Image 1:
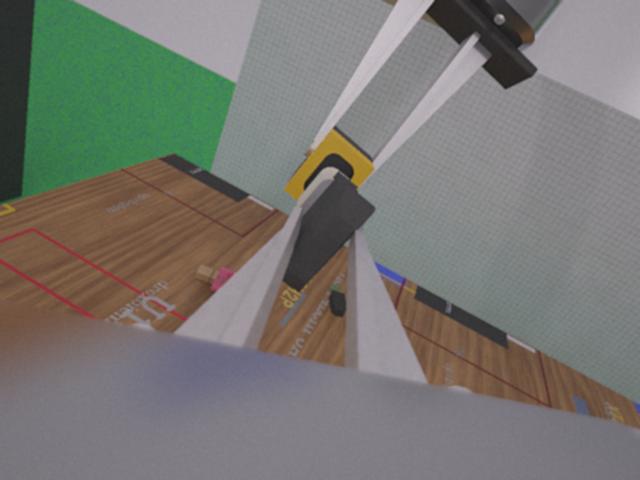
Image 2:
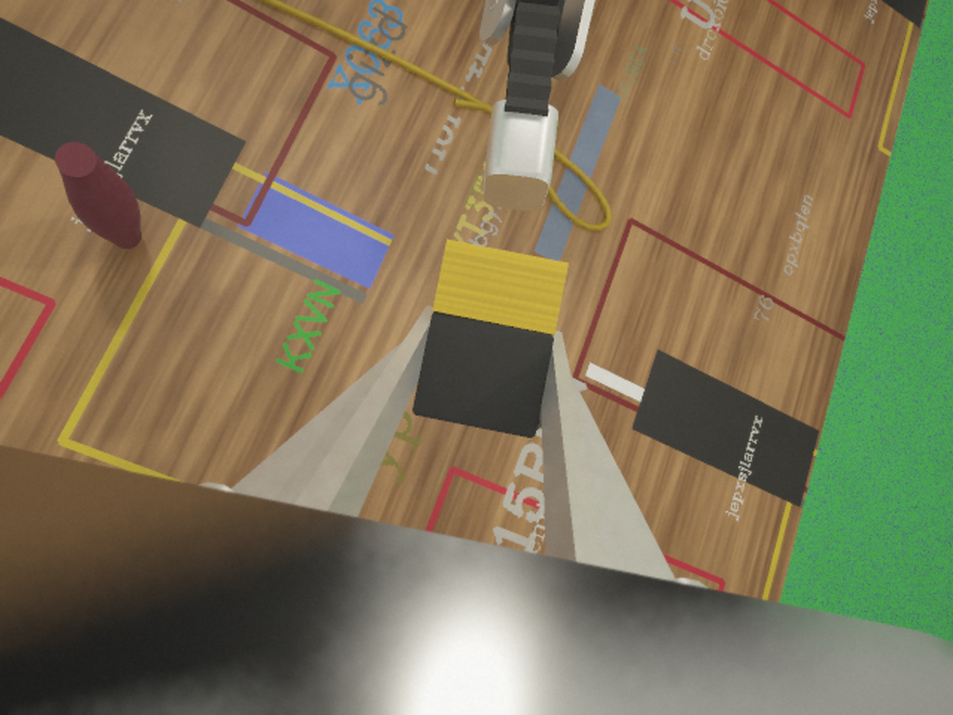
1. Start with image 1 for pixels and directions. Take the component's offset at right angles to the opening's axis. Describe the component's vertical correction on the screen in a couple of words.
Move it up
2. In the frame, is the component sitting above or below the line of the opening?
Below
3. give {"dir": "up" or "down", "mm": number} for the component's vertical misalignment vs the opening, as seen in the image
{"dir": "down", "mm": 2.3}
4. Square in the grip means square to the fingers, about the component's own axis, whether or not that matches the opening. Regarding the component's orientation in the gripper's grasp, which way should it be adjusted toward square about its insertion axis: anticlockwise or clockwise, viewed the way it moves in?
Anticlockwise
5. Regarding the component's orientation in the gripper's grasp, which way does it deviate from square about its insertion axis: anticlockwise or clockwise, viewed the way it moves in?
Clockwise
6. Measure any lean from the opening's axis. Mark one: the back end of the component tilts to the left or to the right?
right
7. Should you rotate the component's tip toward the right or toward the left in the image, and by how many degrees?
Toward the right, 2°
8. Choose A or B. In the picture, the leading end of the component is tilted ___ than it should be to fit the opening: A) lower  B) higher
B
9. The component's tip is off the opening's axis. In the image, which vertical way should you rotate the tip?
Down
